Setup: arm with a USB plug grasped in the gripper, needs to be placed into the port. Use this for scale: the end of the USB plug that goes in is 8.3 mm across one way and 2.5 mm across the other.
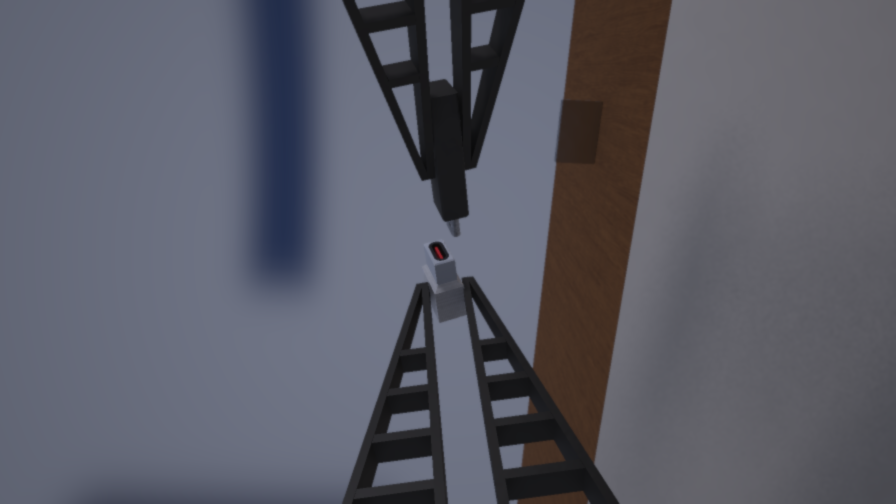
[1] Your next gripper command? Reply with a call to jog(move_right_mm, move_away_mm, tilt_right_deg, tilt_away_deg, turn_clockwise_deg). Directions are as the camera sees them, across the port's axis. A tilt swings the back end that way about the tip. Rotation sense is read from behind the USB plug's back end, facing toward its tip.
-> jog(-5.2, 2.8, 0, 0, -3)
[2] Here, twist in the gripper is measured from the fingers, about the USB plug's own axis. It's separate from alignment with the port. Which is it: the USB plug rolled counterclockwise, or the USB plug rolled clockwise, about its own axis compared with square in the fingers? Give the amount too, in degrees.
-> clockwise, 3°
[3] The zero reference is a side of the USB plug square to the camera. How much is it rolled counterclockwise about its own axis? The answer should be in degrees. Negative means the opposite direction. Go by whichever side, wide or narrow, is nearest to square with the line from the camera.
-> 12
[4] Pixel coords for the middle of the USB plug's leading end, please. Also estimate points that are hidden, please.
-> [453, 229]
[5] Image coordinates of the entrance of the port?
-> [438, 250]
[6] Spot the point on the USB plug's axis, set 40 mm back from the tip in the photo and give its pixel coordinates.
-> [438, 97]
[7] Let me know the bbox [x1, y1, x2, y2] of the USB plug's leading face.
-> [446, 222, 460, 237]
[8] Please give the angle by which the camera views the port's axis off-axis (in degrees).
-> 54°
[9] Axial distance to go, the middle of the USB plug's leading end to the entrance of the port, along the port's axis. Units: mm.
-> 9 mm
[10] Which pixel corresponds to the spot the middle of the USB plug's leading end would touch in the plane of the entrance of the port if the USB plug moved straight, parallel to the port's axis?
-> [456, 254]
